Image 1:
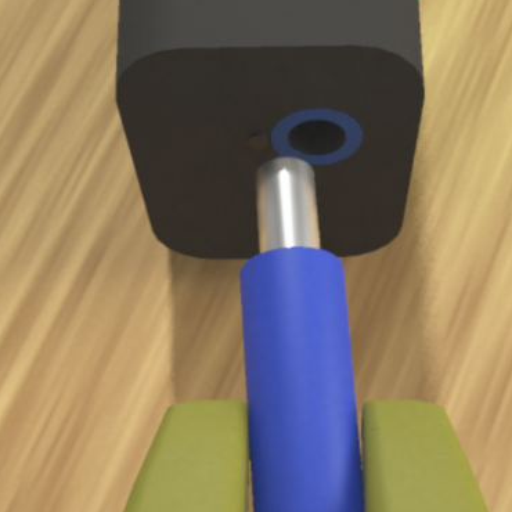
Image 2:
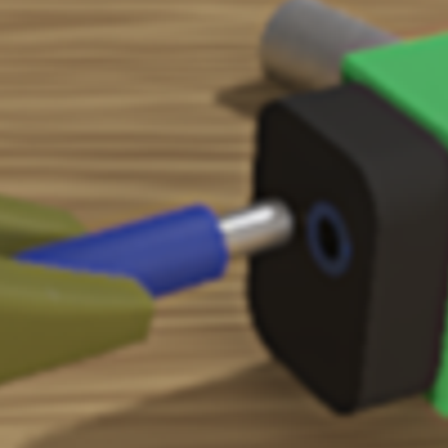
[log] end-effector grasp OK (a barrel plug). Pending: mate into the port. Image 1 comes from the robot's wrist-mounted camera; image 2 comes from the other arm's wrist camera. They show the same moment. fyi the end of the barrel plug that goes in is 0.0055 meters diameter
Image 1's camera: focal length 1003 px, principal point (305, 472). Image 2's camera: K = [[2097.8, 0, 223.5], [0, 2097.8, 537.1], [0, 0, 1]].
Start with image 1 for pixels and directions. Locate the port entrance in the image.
(316, 137)
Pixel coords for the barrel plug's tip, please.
(283, 167)
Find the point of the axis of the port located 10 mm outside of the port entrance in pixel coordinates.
(319, 229)
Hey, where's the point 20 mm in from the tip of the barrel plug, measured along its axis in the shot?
(298, 365)
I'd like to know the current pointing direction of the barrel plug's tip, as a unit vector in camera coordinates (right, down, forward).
[-0.07, -0.95, 0.29]
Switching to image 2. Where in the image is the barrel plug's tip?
(282, 220)
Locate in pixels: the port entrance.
(328, 239)
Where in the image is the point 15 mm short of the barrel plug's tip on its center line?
(178, 250)
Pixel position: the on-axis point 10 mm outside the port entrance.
(258, 257)
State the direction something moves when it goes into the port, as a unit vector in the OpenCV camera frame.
[0.86, -0.28, 0.42]
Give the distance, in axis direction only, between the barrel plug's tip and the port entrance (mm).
4.7
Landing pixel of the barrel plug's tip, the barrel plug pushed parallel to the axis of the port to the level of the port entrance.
(315, 211)
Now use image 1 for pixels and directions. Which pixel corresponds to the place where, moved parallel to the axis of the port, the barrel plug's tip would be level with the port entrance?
(283, 124)
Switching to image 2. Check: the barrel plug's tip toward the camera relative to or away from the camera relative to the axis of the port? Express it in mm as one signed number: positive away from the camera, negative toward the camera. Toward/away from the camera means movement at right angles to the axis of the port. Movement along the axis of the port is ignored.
+1.4
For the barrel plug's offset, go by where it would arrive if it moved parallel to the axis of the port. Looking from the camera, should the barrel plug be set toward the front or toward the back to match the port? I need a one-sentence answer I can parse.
It should be set toward the front.
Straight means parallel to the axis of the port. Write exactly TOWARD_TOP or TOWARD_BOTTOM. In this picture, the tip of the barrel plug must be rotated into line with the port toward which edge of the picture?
TOWARD_BOTTOM
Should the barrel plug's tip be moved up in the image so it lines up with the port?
No
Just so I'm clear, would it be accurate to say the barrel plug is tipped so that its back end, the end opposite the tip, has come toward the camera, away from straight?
Yes
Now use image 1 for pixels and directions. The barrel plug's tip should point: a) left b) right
b
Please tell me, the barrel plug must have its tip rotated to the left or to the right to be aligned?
To the right.
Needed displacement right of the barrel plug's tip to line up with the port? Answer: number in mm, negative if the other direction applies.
+3.2
